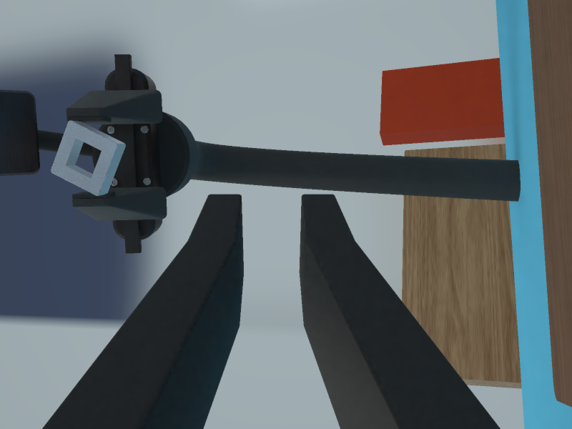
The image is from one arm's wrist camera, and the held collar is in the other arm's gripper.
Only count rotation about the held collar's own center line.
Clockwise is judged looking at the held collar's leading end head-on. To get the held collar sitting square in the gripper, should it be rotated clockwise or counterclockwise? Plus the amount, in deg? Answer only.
26.0 deg counterclockwise
